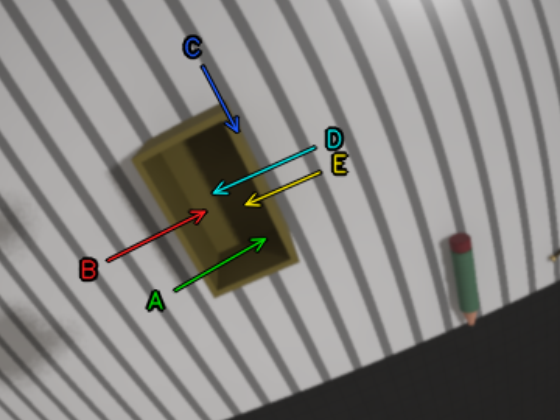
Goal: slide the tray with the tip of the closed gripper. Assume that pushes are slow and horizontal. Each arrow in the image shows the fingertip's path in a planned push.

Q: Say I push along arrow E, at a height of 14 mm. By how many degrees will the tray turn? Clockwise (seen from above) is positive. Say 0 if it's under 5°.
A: 28
